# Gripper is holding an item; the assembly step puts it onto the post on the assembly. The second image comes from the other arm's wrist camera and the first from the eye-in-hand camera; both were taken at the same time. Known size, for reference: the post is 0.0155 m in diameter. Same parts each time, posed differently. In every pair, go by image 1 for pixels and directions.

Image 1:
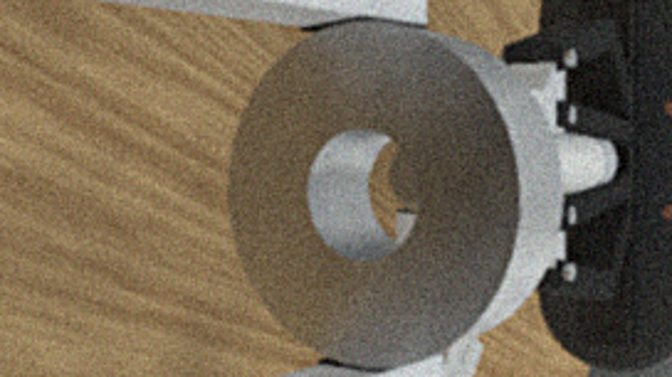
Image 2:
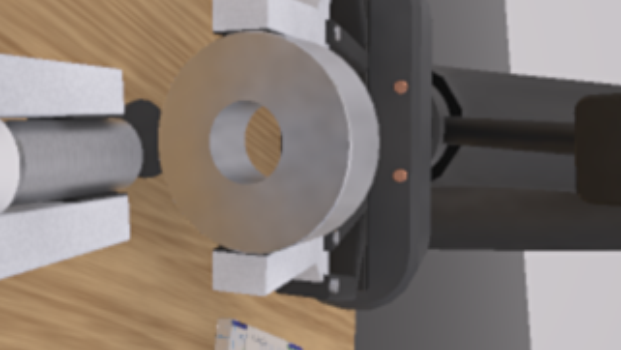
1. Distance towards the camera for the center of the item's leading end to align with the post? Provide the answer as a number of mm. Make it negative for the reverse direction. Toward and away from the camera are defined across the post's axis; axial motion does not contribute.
-15.9

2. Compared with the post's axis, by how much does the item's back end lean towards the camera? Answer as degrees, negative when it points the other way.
0.3

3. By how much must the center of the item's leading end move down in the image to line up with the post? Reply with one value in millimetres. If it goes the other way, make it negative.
-2.7
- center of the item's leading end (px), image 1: (417, 189)
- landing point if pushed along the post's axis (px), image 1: (487, 182)

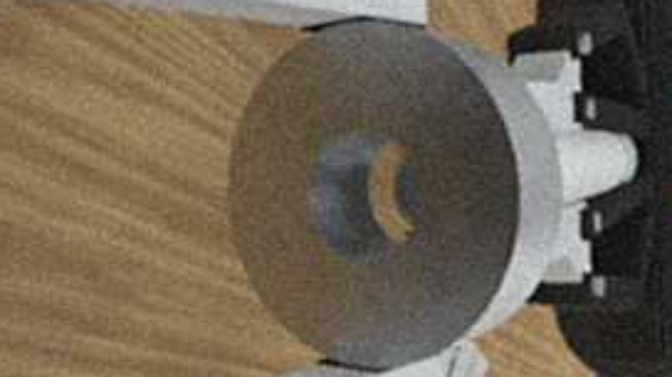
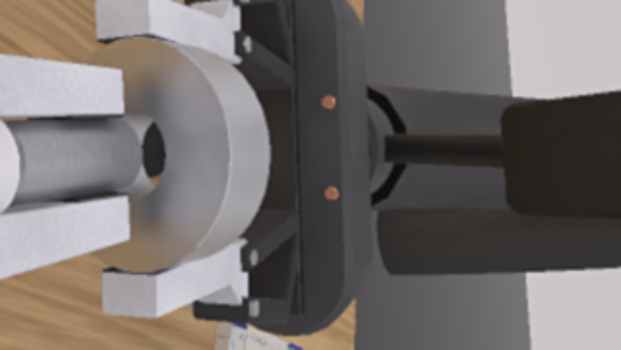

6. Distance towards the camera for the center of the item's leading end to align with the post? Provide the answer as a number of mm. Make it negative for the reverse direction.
-0.3

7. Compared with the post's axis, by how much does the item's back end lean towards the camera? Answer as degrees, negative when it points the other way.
-1.0

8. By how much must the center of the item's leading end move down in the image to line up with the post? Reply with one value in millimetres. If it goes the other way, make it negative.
0.3
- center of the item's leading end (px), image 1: (417, 189)
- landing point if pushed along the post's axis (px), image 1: (426, 188)

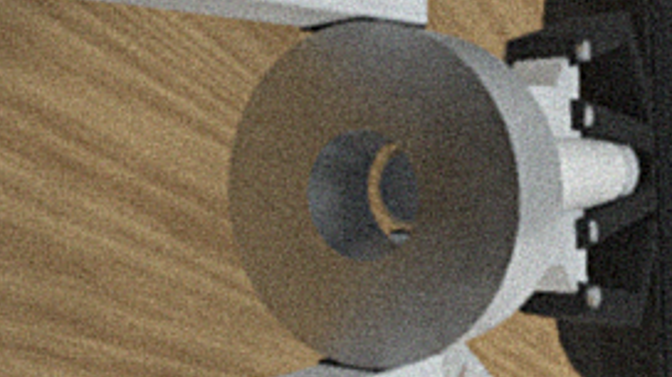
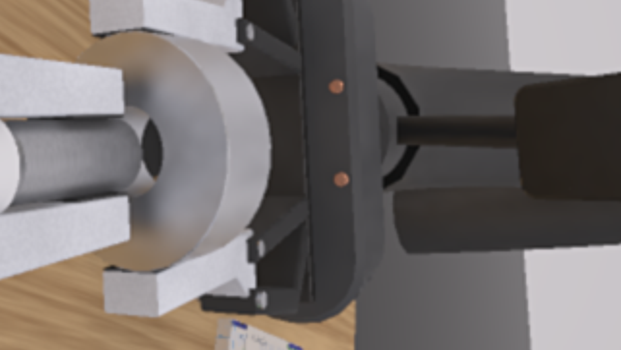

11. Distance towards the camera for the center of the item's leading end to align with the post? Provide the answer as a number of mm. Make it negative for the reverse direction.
-1.8

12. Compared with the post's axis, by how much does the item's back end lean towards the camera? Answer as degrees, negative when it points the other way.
0.3

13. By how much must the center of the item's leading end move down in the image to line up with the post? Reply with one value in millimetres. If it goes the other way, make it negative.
-0.5
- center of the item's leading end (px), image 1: (417, 189)
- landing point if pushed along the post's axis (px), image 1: (418, 189)

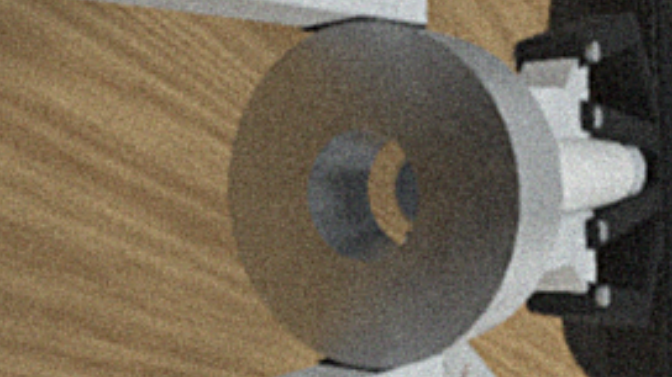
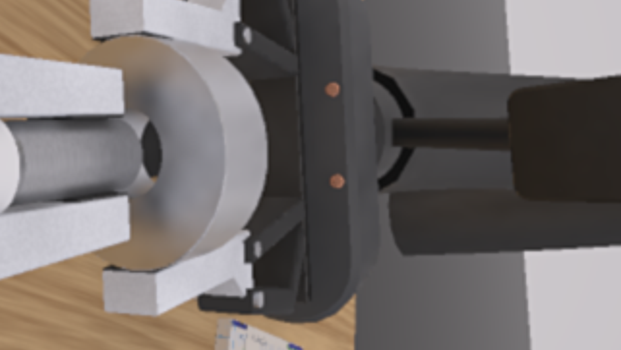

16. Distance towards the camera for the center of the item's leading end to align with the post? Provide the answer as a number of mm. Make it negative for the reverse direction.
0.0

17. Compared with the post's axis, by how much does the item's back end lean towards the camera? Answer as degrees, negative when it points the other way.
0.0

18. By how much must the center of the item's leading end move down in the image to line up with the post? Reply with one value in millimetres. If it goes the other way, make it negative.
0.0
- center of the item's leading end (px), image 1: (417, 189)
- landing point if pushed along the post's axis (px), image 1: (425, 189)

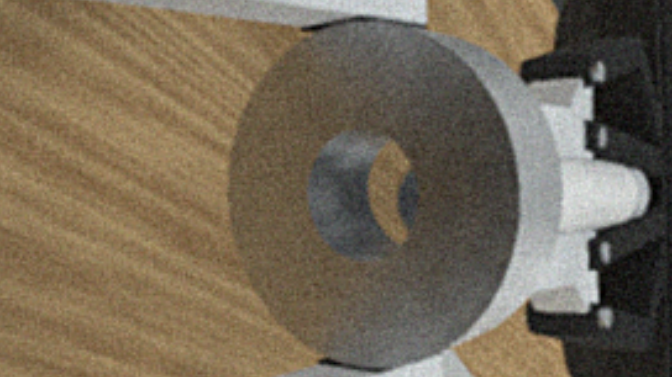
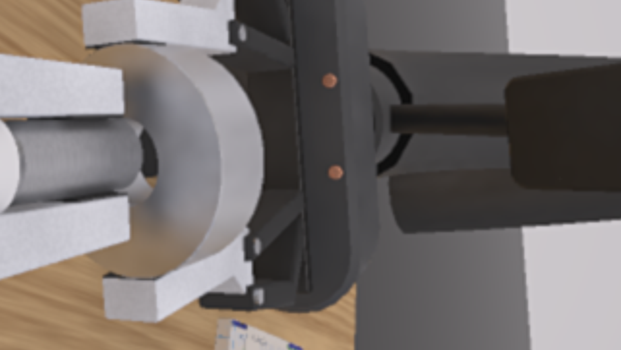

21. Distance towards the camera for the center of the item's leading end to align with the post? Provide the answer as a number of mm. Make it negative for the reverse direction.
0.8

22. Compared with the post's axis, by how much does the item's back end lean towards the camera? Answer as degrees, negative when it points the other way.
0.1

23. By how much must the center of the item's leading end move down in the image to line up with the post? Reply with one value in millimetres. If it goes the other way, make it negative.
1.9
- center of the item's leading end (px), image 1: (417, 189)
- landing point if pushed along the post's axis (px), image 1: (423, 189)

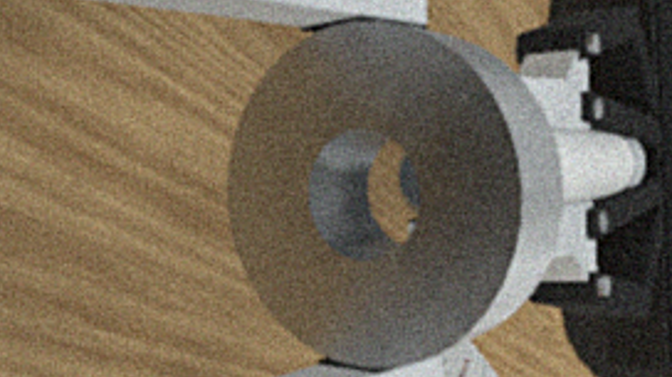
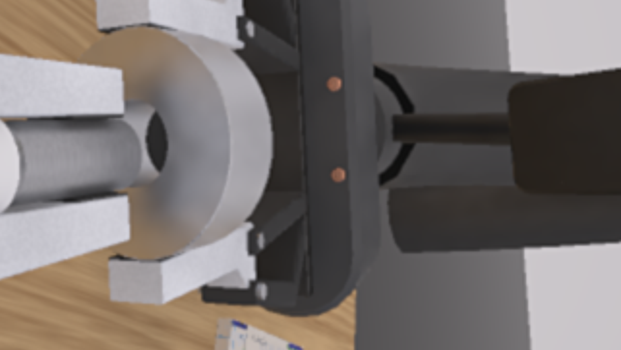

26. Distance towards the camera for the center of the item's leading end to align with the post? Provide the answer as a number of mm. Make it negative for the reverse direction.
-0.1

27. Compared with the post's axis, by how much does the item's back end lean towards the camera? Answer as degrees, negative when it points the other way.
0.4

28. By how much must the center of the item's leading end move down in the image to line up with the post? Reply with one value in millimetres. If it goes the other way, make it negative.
-2.1
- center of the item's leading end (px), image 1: (417, 189)
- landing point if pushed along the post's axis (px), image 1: (430, 188)
